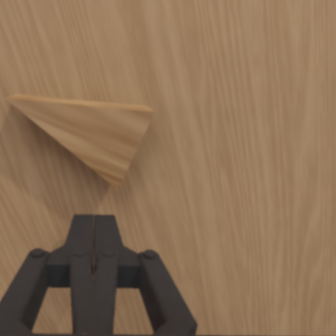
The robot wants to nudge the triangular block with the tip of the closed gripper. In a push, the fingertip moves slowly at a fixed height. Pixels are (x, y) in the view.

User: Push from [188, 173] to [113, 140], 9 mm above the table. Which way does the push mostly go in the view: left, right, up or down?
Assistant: left

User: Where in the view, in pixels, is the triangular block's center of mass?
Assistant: [93, 131]

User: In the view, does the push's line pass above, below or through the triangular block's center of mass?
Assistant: Through it

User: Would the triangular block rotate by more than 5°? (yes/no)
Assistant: no
